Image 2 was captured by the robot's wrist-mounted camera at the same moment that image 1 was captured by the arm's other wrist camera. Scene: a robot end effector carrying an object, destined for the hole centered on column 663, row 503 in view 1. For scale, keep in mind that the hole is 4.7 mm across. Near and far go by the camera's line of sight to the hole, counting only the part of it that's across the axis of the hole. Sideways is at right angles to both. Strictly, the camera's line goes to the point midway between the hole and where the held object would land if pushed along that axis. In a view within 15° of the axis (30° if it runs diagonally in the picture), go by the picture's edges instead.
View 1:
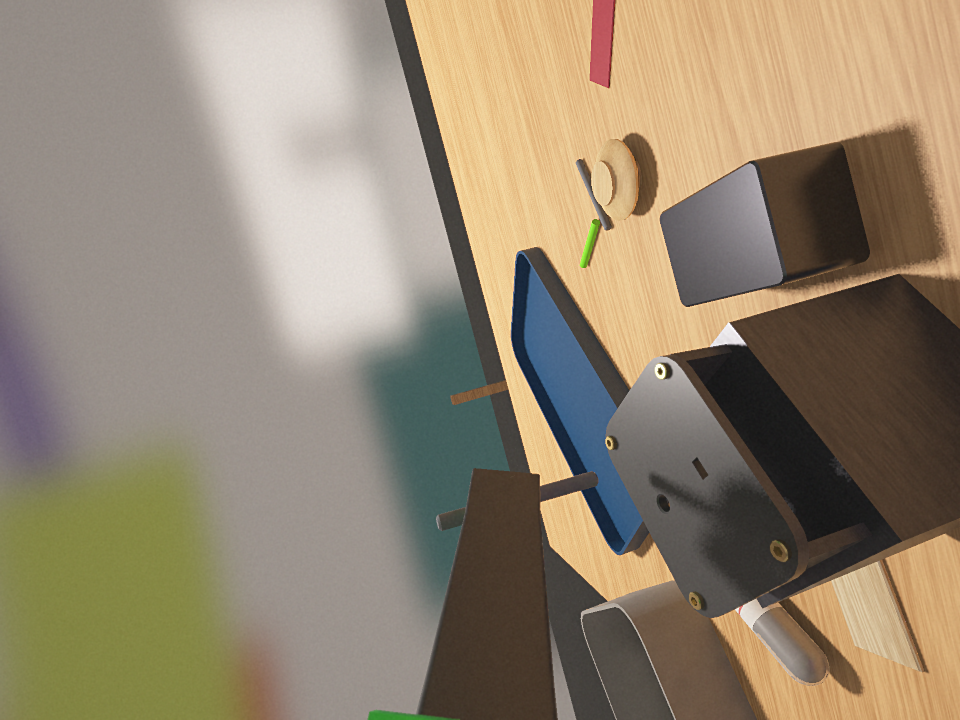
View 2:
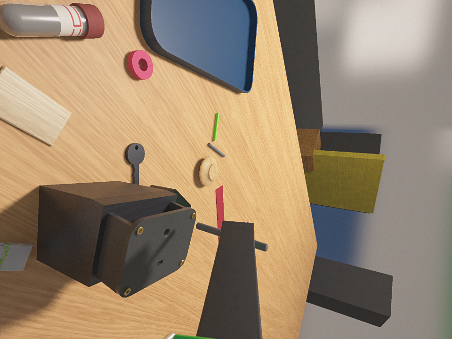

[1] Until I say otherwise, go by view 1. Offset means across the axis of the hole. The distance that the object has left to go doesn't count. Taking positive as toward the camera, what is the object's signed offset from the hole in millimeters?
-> -10.9 mm

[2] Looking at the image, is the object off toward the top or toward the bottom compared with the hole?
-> It's off toward the top of the image.

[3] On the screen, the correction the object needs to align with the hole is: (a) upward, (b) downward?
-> (b) downward

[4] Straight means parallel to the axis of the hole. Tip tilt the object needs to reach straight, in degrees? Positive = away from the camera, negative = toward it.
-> +6.7°

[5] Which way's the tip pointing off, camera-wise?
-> Toward the camera.
